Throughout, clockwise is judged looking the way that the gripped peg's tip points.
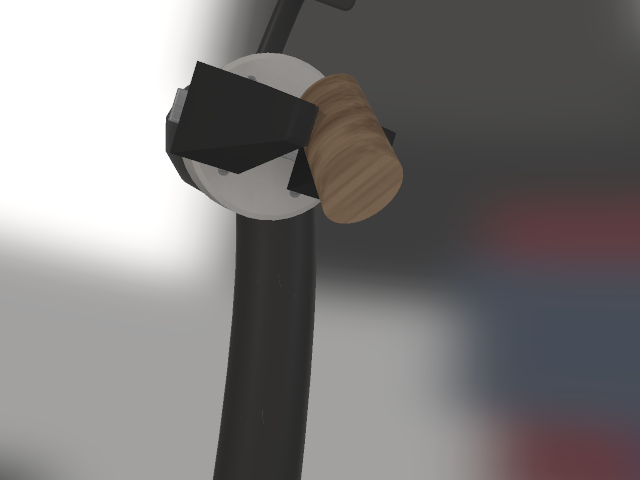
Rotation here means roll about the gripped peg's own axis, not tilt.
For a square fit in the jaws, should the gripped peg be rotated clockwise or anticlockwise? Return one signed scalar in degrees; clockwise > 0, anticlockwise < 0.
27
